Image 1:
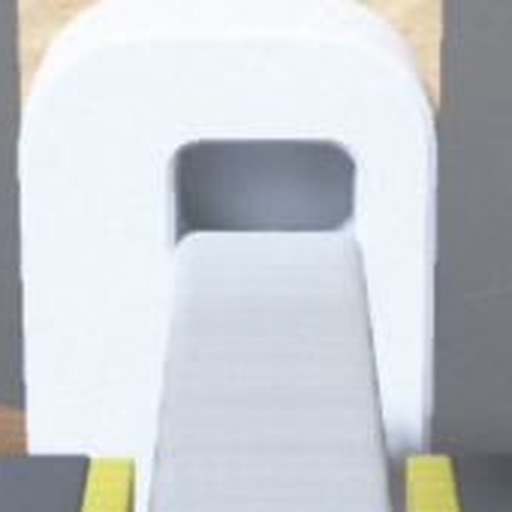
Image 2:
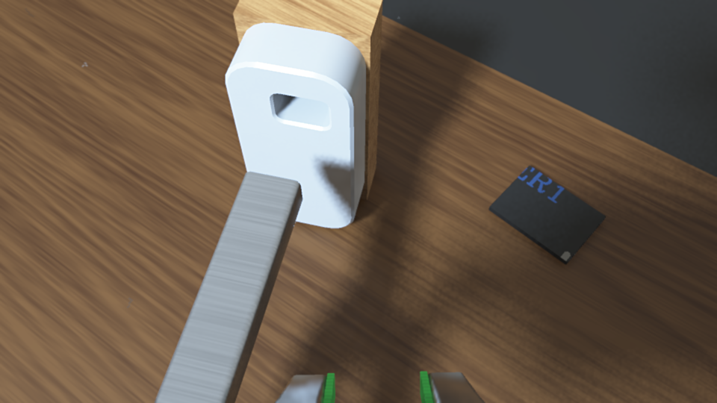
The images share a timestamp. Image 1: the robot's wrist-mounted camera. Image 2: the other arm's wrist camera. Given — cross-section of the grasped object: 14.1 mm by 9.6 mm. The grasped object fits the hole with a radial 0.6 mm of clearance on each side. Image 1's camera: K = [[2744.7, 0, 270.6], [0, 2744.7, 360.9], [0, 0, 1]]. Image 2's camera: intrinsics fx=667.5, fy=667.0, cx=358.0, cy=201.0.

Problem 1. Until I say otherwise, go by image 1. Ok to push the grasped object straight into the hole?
Yes. It's lined up and straight, so push it straight in.
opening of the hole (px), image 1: (265, 210)
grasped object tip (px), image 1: (269, 292)
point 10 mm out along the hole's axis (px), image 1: (265, 243)
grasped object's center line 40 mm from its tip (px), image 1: (270, 485)
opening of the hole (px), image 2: (300, 112)
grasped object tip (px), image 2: (274, 185)
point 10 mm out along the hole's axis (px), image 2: (290, 141)
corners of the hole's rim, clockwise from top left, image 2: (271, 93), (328, 104), (329, 130), (275, 120)
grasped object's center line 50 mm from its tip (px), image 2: (203, 380)
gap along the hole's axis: 24.4 mm
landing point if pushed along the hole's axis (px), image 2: (302, 112)
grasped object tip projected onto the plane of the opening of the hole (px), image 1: (269, 206)

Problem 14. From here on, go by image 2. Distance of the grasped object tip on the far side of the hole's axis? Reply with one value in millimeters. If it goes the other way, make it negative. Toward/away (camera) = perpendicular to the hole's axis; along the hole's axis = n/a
-0.4

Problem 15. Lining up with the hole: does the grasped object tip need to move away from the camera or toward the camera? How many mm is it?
away, 0.4 mm
